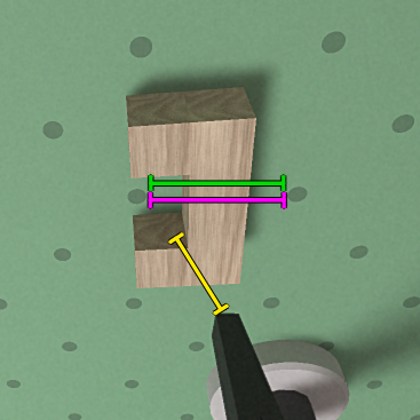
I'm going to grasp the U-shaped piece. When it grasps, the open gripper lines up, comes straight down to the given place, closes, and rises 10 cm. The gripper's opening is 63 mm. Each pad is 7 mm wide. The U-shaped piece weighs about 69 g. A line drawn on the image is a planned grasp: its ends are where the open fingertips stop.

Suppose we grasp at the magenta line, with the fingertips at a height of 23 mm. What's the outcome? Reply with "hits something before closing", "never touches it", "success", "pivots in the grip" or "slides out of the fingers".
success
